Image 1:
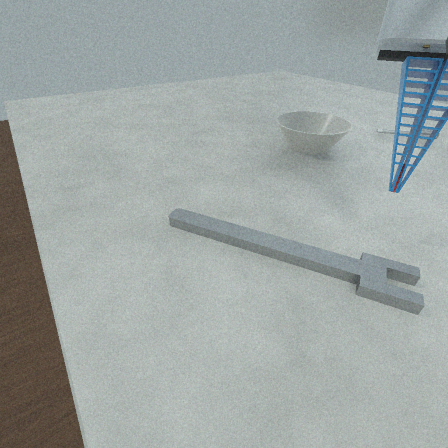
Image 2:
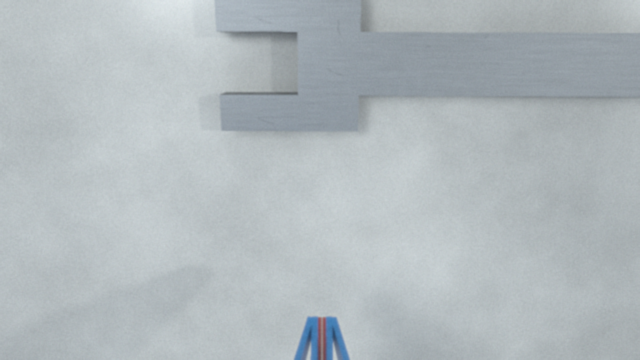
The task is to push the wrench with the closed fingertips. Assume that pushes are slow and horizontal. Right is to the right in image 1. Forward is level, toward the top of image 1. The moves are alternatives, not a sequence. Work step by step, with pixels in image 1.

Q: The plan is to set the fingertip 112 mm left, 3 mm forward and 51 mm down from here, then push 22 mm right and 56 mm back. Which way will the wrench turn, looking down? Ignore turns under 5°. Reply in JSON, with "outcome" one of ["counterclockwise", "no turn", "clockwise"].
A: Center of mass: [288, 251]
Path: [271, 230] to [303, 267]
Looking along the push, its line passes 1 mm left of the center of mass.
That leaves almost no lever to turn it.
Answer: {"outcome": "no turn"}

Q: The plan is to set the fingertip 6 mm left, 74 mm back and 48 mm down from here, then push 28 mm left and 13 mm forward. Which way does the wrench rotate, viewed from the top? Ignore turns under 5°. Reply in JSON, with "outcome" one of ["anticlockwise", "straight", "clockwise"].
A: Center of mass: [288, 251]
Path: [406, 284] to [367, 272]
Looking along the push, its line passes 1 mm right of the center of mass.
That leaves almost no lever to turn it.
Answer: {"outcome": "straight"}

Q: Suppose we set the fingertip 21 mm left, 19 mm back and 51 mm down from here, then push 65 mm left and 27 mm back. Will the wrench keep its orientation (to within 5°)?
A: Center of mass: [288, 251]
Path: [362, 244] to [305, 263]
Looking along the push, its line passes 19 mm left of the center of mass.
Pushing on the left turns it clockwise.
Answer: No.

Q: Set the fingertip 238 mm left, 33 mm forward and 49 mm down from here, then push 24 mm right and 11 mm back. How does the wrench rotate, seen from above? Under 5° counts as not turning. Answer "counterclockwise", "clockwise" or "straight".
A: Center of mass: [288, 251]
Path: [159, 211] to [178, 217]
The line of the push goes through the center of mass.
That leaves almost no lever to turn it.
Answer: straight

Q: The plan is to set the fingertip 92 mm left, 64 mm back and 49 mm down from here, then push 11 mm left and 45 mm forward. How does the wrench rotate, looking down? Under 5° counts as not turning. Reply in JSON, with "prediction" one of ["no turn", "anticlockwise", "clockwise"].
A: Center of mass: [288, 251]
Path: [303, 274] to [282, 241]
Looking along the push, its line passes 1 mm left of the center of mass.
That leaves almost no lever to turn it.
Answer: {"prediction": "no turn"}
